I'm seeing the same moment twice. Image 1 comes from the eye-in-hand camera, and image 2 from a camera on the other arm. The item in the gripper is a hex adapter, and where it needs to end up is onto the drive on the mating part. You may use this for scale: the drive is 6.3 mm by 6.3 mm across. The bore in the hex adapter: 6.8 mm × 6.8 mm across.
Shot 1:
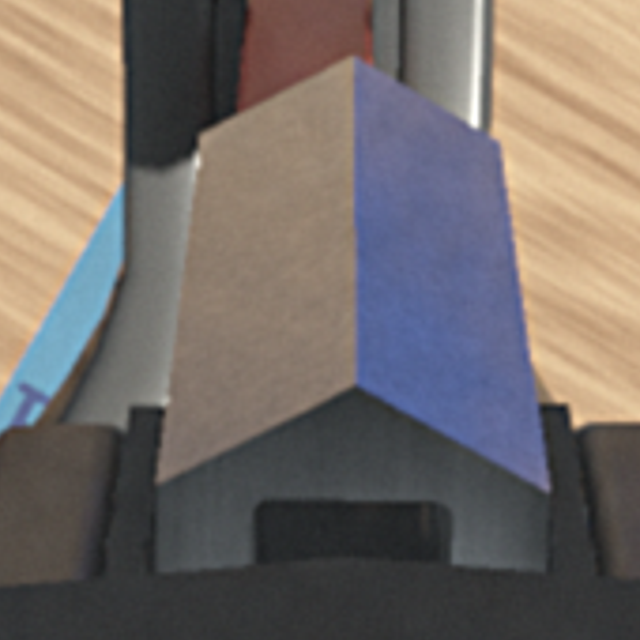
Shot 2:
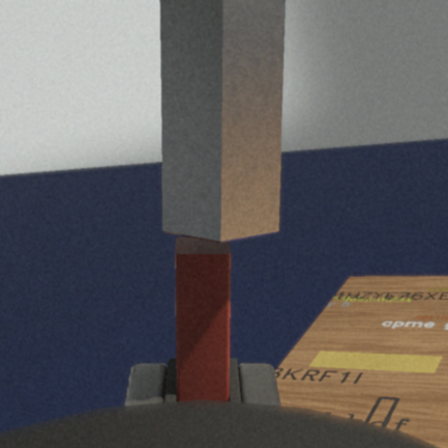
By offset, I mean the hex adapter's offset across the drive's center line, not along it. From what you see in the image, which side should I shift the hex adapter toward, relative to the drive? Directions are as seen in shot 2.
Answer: The left
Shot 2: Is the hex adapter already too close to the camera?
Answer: No
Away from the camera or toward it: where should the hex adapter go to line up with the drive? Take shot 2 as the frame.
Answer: Toward it
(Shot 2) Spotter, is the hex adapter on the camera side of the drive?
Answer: No
